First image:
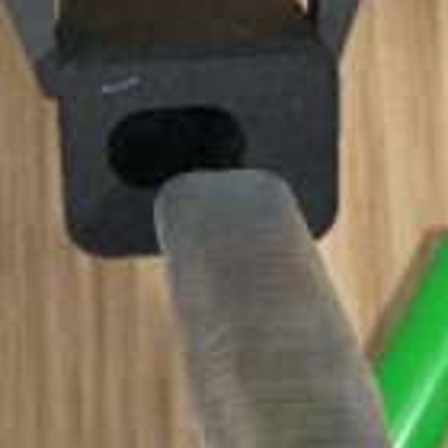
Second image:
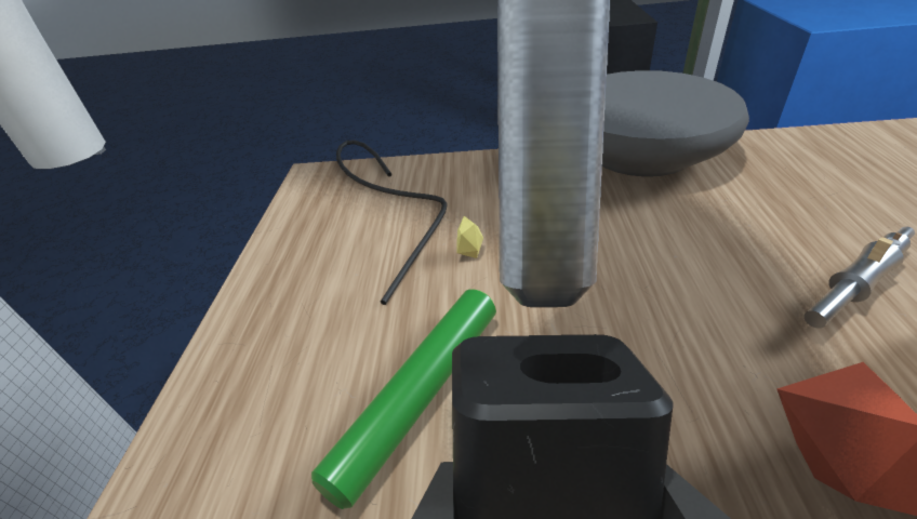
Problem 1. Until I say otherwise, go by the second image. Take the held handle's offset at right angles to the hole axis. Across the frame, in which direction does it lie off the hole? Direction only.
left
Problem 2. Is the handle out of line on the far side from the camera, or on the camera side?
On the far side from the camera, 0.7 mm.
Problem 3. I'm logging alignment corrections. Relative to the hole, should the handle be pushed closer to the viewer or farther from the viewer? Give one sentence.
It should be pushed closer to the viewer.
